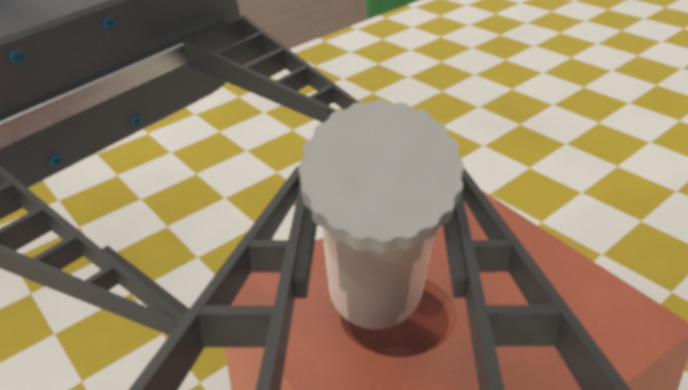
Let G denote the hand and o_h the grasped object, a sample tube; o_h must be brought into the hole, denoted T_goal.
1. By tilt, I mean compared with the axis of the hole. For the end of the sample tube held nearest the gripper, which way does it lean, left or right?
right
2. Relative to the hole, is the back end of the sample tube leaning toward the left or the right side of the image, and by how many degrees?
Toward the right side, 2 degrees
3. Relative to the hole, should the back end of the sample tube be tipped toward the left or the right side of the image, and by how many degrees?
Toward the left side, 2 degrees
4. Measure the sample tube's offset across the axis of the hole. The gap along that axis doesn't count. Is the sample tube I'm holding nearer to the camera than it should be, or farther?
It's farther than it should be.
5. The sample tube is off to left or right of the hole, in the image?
Left
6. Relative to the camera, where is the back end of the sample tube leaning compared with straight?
Toward the camera
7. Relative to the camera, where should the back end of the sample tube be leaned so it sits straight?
Away from the camera
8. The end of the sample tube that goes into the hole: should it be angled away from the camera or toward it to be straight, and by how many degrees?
Toward the camera, 28°
